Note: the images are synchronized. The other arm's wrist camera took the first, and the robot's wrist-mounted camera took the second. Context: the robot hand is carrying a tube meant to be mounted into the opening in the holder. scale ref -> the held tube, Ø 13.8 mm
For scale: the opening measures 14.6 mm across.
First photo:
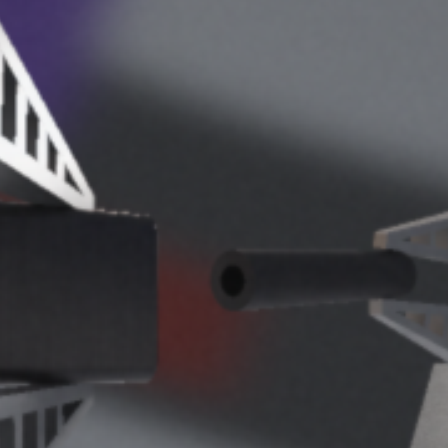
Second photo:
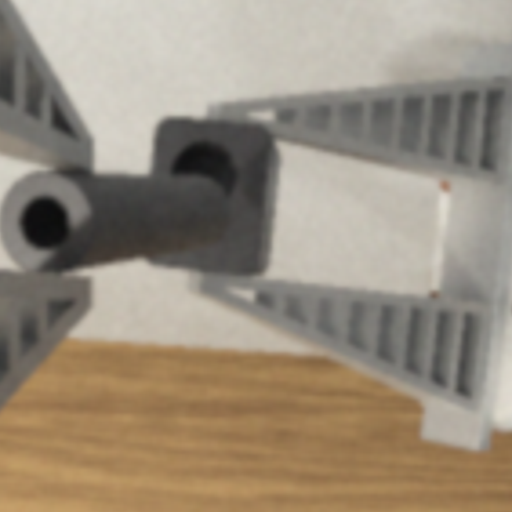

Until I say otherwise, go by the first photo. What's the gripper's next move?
Swing the tube's rear end 5 deg down in the image and 8 deg closer to the camera, pivoting on its tip. Shift the tube 9.9 mm down in the image and 2.2 mm farther from the camera. Then guide it straight in.
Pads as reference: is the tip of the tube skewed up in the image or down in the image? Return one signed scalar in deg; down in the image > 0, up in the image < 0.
+5
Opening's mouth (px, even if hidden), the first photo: (121, 321)
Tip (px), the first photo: (232, 280)
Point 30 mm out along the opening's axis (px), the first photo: (232, 324)
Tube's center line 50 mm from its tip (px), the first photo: (353, 275)
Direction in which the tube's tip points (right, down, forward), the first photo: [-0.75, 0.09, -0.65]
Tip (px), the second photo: (196, 212)
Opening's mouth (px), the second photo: (203, 174)
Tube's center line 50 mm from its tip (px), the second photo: (106, 218)
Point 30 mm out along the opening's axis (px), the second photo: (184, 159)
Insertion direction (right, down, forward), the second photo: [0.16, -0.02, 0.99]
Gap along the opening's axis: 27.6 mm
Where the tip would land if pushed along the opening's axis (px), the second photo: (212, 220)
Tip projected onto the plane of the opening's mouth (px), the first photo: (129, 274)
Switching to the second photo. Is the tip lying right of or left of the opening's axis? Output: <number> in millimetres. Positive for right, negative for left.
+1.8
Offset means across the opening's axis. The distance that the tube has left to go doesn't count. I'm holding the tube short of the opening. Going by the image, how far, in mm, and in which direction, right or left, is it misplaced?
1.8 mm, right
